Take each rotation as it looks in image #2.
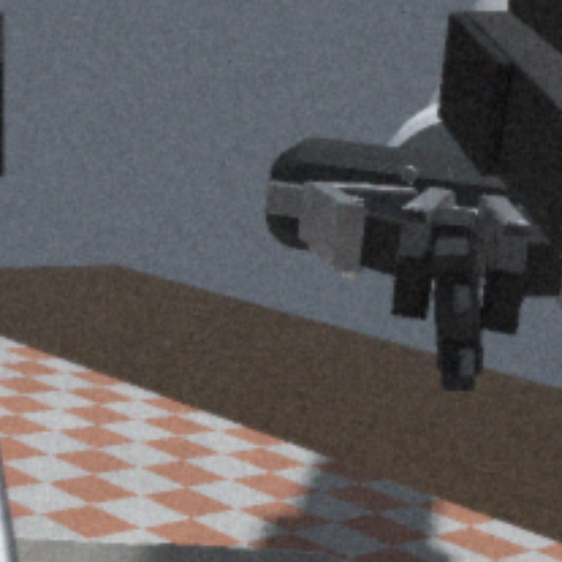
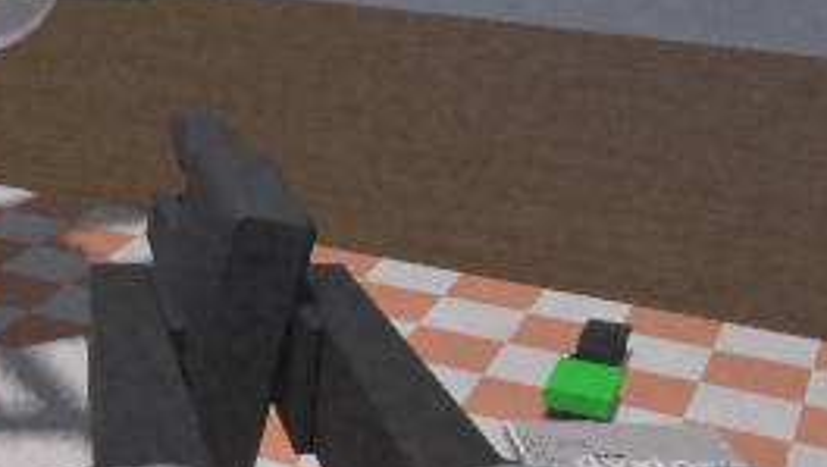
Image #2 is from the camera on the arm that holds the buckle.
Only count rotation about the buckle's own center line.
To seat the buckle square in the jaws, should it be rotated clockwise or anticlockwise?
anticlockwise

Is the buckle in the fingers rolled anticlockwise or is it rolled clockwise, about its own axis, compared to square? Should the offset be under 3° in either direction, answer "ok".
clockwise
